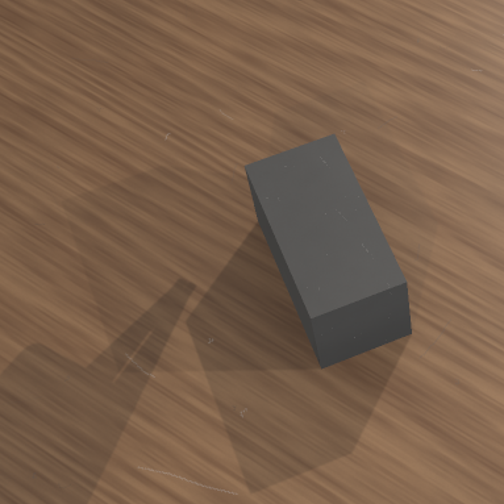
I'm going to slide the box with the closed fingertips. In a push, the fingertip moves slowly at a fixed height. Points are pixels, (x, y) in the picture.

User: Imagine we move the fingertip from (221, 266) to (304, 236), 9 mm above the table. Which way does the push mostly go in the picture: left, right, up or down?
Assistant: right

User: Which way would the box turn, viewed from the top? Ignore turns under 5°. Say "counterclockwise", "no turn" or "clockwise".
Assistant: clockwise
